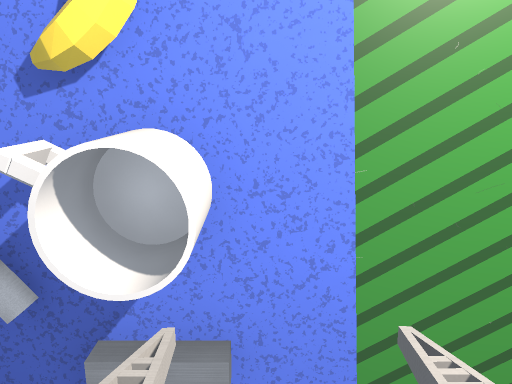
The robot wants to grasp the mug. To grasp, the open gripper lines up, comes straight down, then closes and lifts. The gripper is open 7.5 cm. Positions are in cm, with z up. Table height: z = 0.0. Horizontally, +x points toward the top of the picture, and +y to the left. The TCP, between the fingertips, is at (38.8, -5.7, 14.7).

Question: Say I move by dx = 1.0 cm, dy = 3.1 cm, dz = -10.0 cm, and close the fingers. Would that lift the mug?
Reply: Yes
